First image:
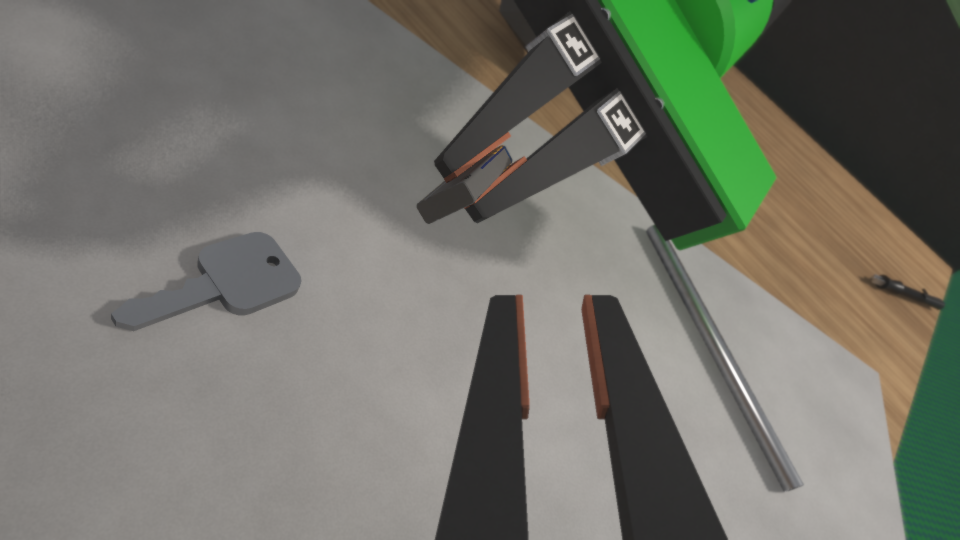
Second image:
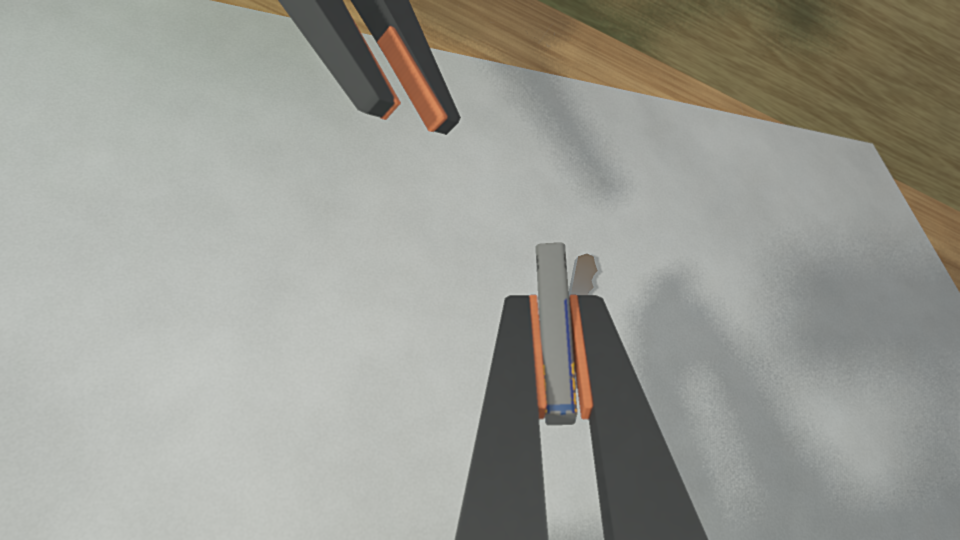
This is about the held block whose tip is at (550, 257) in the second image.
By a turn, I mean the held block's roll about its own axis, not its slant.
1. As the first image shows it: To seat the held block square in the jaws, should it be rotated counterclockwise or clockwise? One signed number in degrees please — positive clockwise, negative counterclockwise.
-7
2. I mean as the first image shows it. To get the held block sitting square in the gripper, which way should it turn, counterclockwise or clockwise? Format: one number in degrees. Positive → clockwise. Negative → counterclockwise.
-7
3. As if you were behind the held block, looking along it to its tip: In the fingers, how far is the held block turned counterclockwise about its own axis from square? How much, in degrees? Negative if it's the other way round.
7
